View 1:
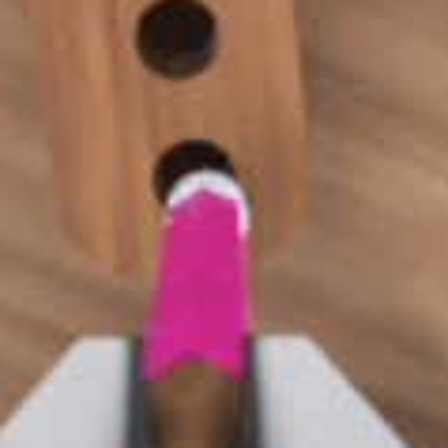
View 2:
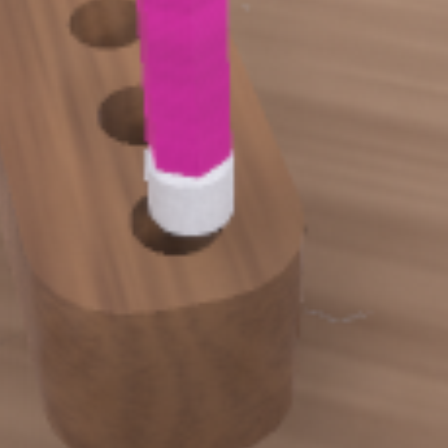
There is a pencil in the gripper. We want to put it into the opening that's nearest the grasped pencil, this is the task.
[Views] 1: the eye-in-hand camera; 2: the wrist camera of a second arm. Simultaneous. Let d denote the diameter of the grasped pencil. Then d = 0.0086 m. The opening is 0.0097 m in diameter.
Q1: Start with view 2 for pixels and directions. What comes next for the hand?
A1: Move the pencil 2 mm to the left and 2 mm further from the camera. Then slide it straight in.
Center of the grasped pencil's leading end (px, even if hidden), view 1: (207, 208)
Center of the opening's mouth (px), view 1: (194, 180)
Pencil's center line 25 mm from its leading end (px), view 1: (203, 260)
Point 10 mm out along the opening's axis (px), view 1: (195, 198)
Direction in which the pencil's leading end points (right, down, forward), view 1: [0.03, -0.16, 0.99]
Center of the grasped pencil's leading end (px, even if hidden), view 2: (192, 211)
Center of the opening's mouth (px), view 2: (176, 220)
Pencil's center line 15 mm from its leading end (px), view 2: (186, 100)
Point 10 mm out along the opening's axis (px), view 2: (174, 151)
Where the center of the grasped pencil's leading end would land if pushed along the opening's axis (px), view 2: (192, 236)
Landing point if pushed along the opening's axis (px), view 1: (206, 201)
